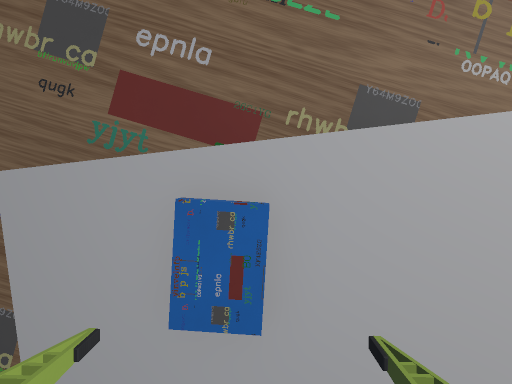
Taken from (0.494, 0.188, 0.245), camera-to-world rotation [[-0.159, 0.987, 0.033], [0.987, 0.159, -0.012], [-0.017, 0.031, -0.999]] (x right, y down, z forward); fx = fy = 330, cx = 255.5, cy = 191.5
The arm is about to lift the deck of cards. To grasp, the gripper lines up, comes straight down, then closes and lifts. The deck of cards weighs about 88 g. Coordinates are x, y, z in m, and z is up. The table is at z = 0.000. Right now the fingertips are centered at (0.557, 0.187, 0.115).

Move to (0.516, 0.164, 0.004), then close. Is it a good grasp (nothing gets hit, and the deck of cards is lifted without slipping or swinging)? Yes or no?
Yes

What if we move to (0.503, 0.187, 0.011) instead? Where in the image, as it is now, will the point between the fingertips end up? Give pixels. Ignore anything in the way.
(258, 193)

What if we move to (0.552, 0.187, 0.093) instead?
(239, 303)

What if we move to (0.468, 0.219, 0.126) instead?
(359, 125)

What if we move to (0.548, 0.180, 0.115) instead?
(221, 313)
